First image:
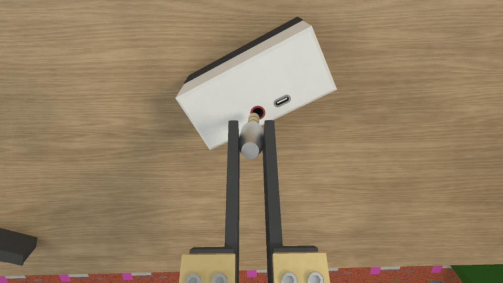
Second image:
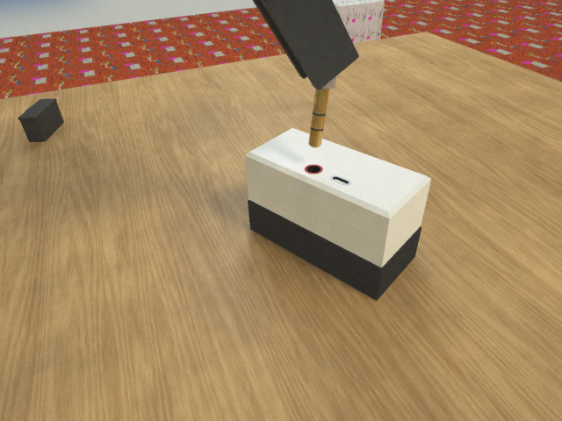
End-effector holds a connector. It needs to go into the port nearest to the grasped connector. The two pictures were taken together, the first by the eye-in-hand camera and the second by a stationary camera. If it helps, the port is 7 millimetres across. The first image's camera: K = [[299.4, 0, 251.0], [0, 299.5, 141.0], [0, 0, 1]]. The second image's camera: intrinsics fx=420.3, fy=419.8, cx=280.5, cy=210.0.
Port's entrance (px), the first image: (257, 112)
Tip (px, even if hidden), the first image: (253, 117)
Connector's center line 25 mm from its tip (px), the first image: (252, 129)
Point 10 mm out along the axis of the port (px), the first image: (258, 119)
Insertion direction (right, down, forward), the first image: [-0.02, -0.45, 0.89]
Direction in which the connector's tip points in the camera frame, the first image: [0.04, -0.31, 0.95]
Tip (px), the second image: (314, 146)
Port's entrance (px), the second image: (313, 169)
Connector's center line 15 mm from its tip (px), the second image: (318, 117)
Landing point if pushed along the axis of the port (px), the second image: (314, 166)
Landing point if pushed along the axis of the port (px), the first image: (253, 110)
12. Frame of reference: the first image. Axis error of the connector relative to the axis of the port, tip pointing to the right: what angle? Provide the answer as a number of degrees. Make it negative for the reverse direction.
2.3
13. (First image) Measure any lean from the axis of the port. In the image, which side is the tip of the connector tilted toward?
Right
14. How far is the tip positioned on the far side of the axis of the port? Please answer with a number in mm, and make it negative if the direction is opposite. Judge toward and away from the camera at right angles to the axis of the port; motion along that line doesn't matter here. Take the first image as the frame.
-1.7
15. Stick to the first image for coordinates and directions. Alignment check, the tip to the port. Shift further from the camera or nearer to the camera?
Further
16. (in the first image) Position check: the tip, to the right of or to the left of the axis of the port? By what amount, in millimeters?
2.5 mm left
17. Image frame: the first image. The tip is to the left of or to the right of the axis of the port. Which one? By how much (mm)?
2.5 mm left
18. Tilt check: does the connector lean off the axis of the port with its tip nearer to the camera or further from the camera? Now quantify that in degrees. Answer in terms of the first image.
8.9° further
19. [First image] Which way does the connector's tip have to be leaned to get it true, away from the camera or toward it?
Toward
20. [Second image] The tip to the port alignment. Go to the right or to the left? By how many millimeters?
0.2 mm left
